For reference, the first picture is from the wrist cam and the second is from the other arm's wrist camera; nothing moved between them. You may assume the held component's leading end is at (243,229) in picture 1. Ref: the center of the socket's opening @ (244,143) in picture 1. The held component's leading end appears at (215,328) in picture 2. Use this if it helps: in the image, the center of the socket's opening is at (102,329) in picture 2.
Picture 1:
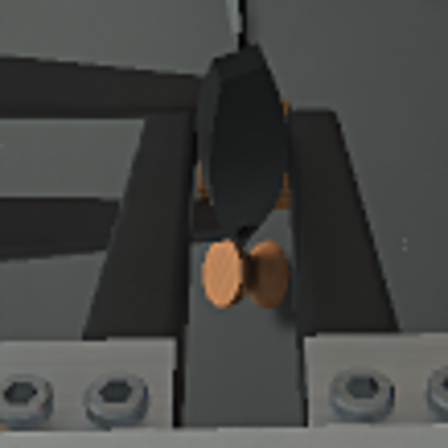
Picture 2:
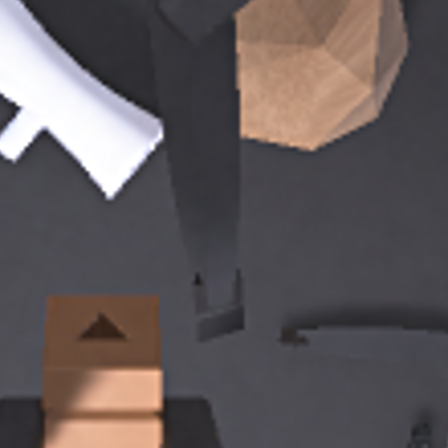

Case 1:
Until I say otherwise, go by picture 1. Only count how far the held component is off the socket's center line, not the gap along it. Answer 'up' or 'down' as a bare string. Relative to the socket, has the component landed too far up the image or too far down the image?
down

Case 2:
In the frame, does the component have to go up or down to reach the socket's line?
It has to go up in the frame.

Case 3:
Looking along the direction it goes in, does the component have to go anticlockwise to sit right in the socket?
No

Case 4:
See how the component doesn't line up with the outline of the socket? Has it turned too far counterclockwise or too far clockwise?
counterclockwise

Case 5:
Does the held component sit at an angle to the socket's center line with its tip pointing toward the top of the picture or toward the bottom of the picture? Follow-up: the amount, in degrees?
down, 6 degrees

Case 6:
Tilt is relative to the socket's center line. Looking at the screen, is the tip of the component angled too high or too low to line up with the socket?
Too low

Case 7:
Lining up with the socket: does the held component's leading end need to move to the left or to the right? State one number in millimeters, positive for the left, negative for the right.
0
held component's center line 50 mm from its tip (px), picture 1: (241,116)
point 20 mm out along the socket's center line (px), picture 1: (242,112)
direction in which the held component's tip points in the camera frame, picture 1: [0.00, 0.38, 0.93]
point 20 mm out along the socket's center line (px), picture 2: (100,177)
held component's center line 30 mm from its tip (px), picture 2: (196,89)
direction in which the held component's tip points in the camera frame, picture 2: [0.11, 0.80, 0.59]
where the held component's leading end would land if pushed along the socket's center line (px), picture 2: (215,331)
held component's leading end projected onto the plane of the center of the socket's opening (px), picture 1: (243,229)
